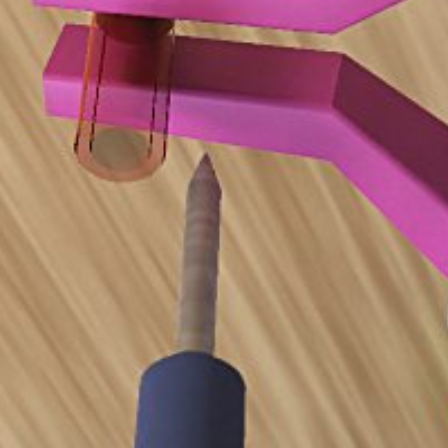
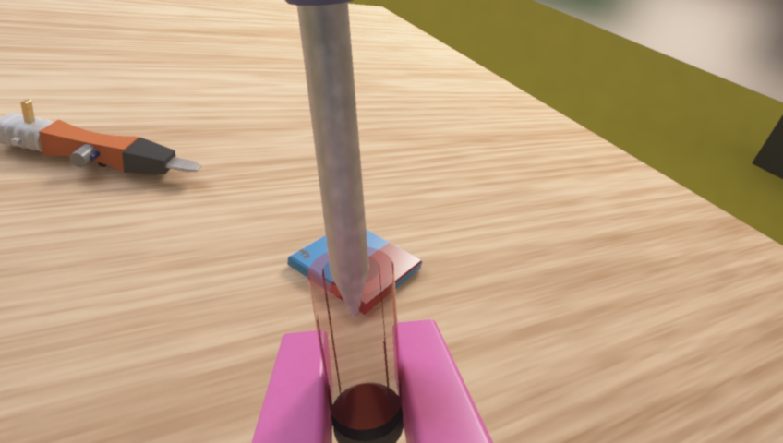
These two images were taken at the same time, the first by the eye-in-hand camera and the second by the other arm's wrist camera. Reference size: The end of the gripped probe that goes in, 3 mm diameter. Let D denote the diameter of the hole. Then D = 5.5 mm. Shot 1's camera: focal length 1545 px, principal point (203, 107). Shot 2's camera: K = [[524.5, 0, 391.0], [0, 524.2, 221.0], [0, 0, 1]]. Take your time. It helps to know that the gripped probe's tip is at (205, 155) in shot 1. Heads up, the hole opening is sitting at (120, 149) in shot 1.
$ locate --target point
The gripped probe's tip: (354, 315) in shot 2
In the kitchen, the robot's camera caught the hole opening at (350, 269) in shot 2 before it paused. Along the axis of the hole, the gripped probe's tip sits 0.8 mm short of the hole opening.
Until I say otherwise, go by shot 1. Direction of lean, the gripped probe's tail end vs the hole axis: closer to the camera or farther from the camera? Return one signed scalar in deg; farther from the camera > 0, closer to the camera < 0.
-0.5

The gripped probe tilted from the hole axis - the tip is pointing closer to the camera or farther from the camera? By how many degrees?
farther, 0.5 degrees

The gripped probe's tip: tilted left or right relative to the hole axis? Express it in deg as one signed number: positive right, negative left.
+0.5

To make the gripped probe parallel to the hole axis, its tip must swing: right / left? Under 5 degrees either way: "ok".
ok

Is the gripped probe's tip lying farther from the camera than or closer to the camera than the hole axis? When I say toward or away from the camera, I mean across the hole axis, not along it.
closer

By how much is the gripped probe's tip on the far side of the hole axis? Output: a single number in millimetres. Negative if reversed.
-1

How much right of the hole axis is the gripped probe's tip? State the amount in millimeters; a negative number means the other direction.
+8

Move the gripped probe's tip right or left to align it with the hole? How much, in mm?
left, 8 mm
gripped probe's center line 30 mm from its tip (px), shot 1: (190, 431)
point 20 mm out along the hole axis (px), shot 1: (101, 321)
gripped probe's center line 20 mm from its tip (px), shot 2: (329, 68)
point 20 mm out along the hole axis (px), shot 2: (326, 54)
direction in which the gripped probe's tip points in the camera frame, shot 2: [0.05, 0.87, 0.50]
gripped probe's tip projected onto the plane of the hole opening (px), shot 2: (355, 322)
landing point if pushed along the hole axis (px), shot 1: (206, 149)

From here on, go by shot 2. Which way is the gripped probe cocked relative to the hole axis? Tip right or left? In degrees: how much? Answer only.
left, 0.6 degrees

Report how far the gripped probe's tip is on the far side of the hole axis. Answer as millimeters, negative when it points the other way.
-8
